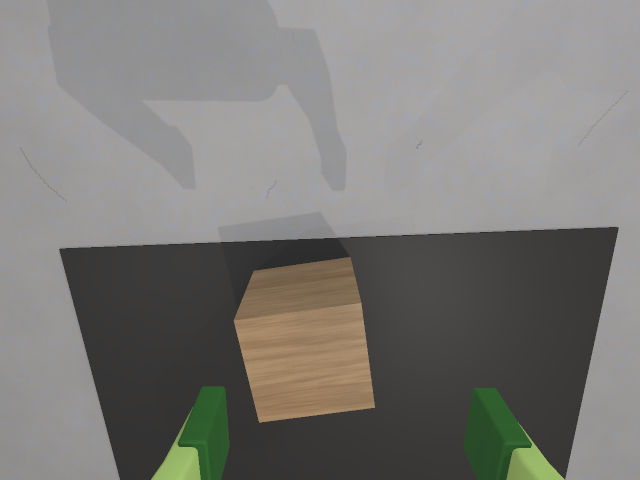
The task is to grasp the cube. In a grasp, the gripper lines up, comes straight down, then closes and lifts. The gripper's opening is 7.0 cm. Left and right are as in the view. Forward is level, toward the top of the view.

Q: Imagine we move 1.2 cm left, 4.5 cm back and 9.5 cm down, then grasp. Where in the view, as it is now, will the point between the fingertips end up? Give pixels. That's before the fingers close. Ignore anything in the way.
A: (311, 356)

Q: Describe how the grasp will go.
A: It's held firmly, and lifts cleanly.
